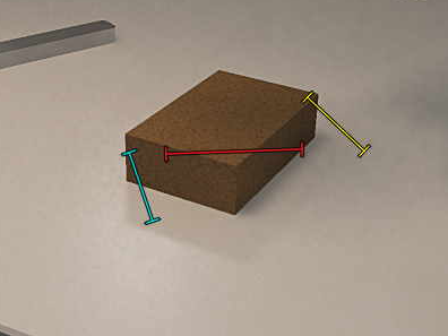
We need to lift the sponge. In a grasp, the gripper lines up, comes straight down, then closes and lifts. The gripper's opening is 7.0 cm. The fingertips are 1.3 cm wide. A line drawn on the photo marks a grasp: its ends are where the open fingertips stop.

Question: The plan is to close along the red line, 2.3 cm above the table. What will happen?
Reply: A finger hits the sponge on the way in.
